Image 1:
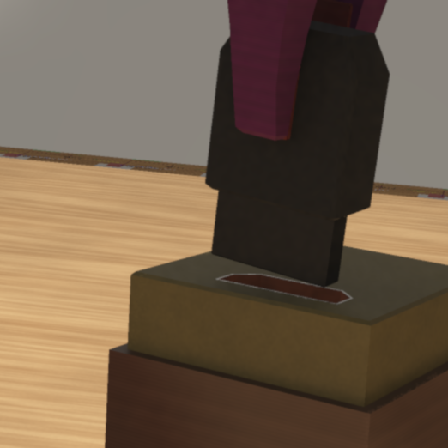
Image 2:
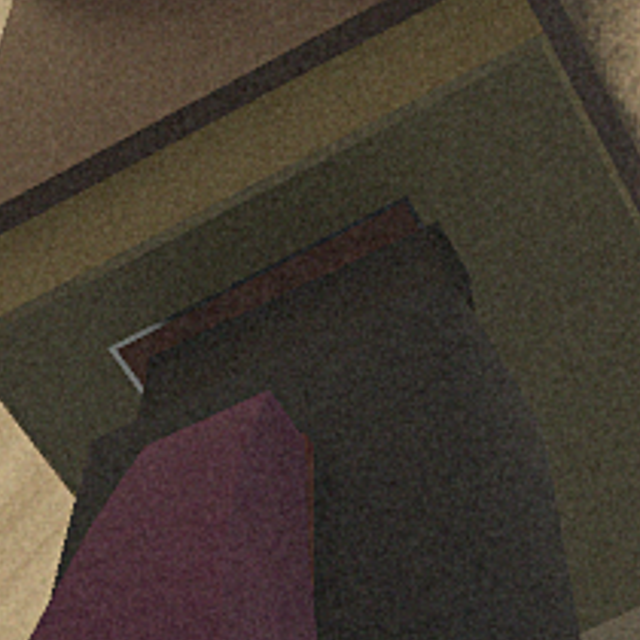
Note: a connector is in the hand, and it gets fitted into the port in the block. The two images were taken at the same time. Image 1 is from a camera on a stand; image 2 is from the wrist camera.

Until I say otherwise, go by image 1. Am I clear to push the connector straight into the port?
No. Tilt the connector's back end 3.4° left and 4.1° away from the camera, pivoting on its tip. Move the connector 1.9 mm right and 1.2 mm towards the camera. Then guide it straight in.
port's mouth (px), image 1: (288, 287)
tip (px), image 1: (278, 266)
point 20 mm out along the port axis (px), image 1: (296, 167)
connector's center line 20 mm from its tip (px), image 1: (293, 149)
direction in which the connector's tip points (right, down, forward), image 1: [-0.13, 0.96, 0.26]
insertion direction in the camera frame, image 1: [-0.07, 0.98, 0.20]
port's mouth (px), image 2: (286, 319)
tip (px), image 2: (318, 330)
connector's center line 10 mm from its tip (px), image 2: (314, 421)
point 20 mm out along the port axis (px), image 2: (304, 507)
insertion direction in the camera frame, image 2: [-0.07, -0.39, 0.92]
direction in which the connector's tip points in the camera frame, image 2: [0.02, -0.40, 0.92]
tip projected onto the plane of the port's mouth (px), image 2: (315, 306)
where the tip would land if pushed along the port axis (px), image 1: (277, 284)
